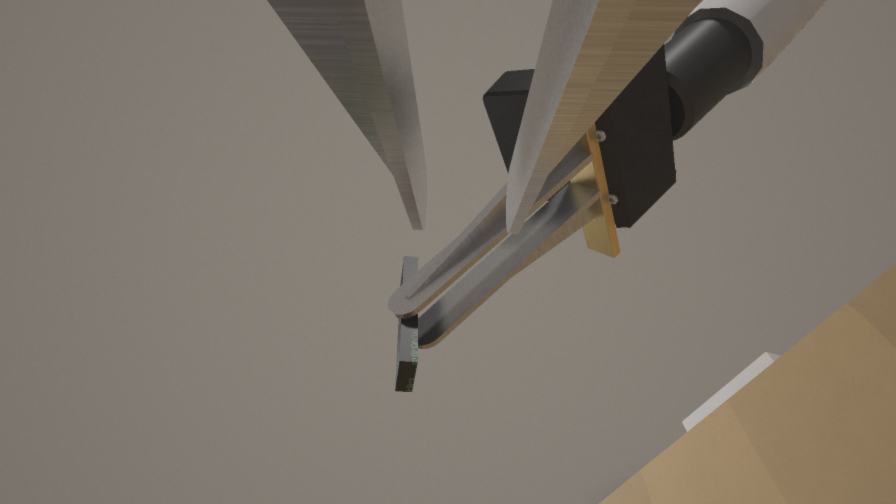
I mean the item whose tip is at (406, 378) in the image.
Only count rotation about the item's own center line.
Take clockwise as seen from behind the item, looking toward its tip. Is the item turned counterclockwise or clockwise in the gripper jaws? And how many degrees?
counterclockwise, 31°
